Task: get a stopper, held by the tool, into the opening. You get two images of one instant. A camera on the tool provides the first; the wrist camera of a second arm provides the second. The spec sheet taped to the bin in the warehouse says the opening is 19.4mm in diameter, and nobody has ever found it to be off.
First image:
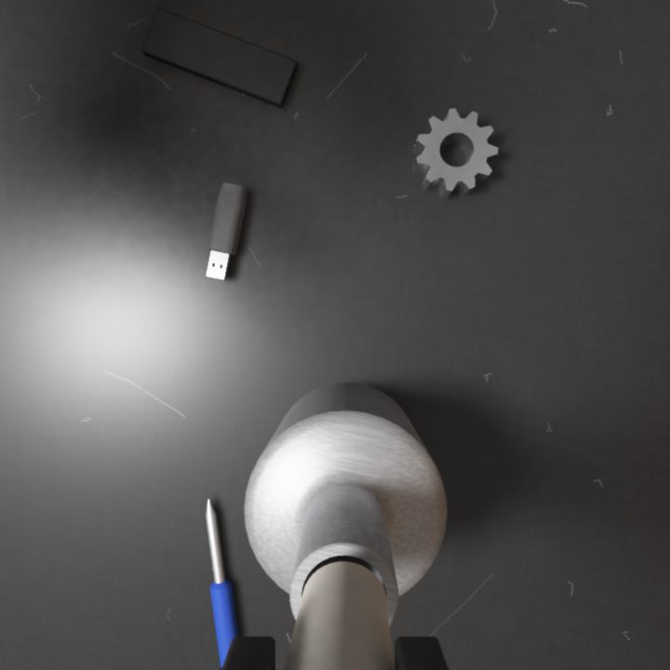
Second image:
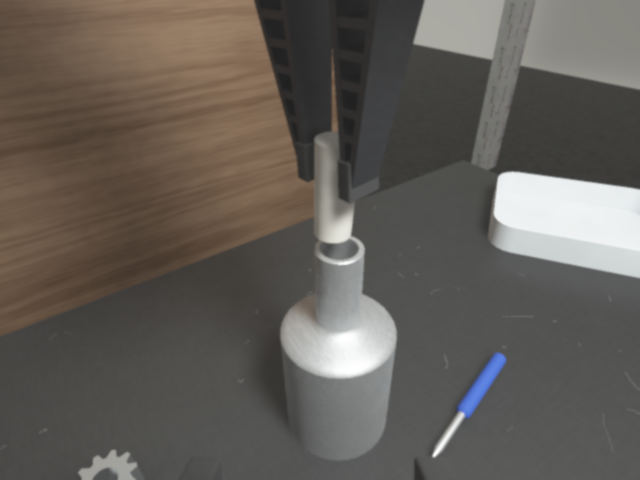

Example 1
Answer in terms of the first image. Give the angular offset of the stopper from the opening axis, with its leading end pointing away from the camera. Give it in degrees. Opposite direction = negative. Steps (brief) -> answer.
If it were straight, the stopper would be seen about 27° from end-on
It's seen about 29° from end-on
Its tail end leans 29 - 27 = 2° further from the camera, so its leading end points nearer to the camera
Final answer: -2
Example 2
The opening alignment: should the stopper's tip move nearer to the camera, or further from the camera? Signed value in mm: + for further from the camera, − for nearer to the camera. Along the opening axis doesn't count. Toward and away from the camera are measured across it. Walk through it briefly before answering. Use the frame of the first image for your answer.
The first image: leading end at (344, 602), opening at (344, 597)
The second image: leading end at (332, 232), opening at (339, 248)
Let g be the gap along the axis, d the offset away from the first image's camera, and s the offset to the right in the first image
s ≈ 0.0 mm
In the first image it looks 0.9 mm out along the axis: 0.44 g + 0.9 d = 0.9
In the second image it looks 7.2 mm out along the axis: 0.81 g + 0.4 d + 0.43 s = 7.2
Solving: g = 11.1 mm, d = -4.4 mm
Final answer: 4.4
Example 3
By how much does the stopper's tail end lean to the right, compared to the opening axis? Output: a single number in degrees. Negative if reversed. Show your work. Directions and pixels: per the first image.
Leading end at (344, 602)
20 mm back along its center line: (340, 664)
If it were straight, that would be at (343, 659)
The difference has a component of 3.3 px to the left
At about 5.81 px/mm, that's 3.3 / 5.81 = 0.6 mm
Its tail end leans asin(0.6 / 20) = 2° that way, so its leading end points to the right
Final answer: -2
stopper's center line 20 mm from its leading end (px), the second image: (334, 194)
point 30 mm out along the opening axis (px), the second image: (339, 194)
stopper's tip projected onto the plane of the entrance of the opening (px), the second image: (332, 251)
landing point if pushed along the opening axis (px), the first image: (344, 578)
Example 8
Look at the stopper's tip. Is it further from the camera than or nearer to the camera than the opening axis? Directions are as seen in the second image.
nearer
